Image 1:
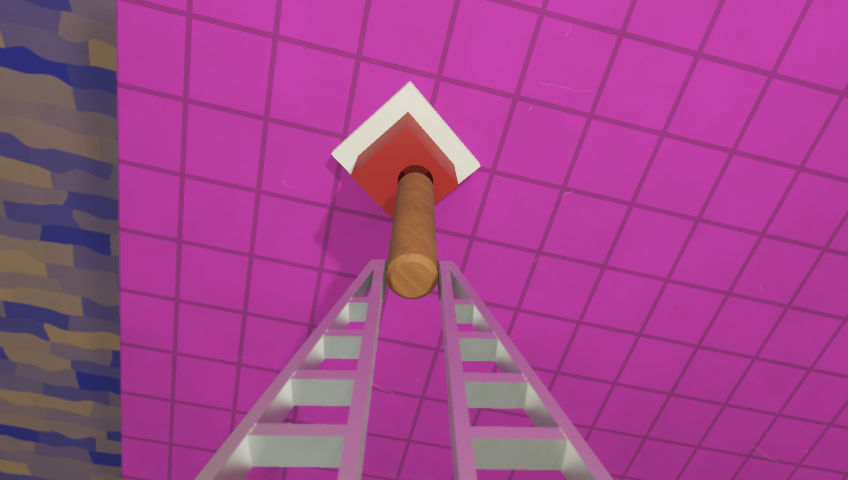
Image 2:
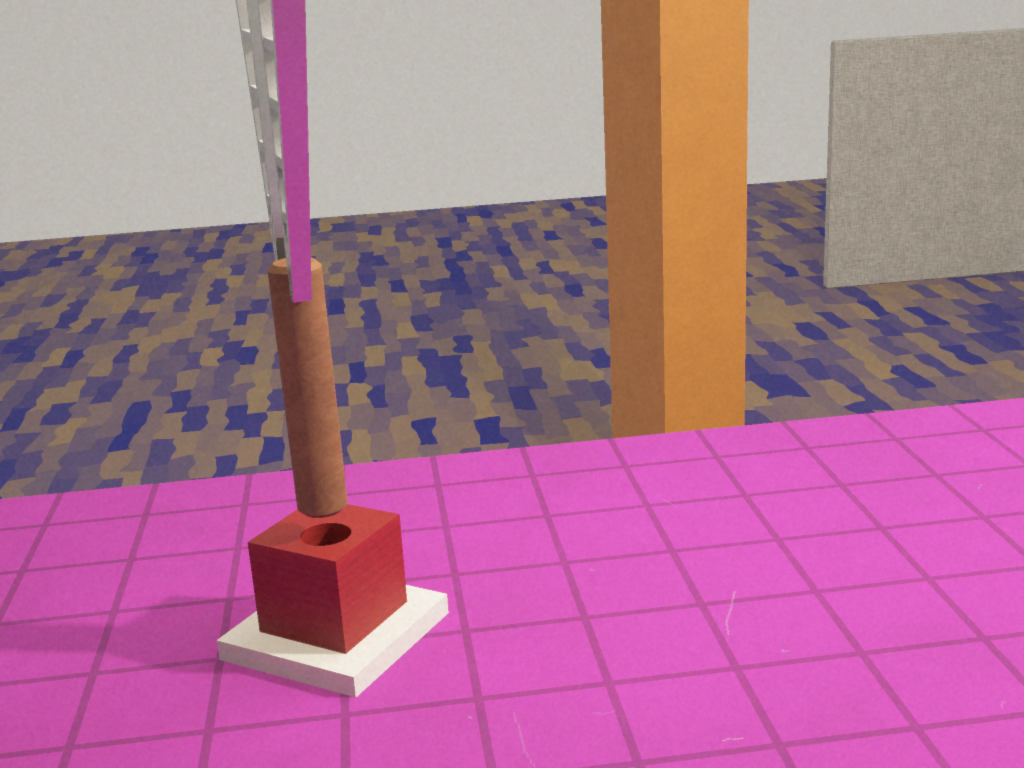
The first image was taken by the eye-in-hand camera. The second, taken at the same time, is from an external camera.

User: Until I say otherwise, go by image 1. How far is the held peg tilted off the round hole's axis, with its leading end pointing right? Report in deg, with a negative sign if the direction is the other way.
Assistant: +1

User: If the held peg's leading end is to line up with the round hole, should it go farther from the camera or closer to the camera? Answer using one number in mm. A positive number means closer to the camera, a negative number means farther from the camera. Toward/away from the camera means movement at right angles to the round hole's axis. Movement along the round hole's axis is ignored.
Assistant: 0
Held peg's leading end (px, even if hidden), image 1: (415, 188)
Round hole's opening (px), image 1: (415, 182)
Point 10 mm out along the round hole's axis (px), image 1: (415, 188)
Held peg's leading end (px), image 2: (323, 509)
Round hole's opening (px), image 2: (325, 534)
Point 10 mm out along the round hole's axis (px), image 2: (322, 508)
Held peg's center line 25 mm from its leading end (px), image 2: (315, 444)
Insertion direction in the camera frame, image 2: [0.05, 0.94, 0.34]
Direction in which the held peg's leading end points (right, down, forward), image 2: [0.06, 0.94, 0.33]
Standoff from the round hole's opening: 10 mm
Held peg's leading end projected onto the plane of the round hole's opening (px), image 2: (325, 534)
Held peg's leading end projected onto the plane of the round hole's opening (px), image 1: (415, 182)
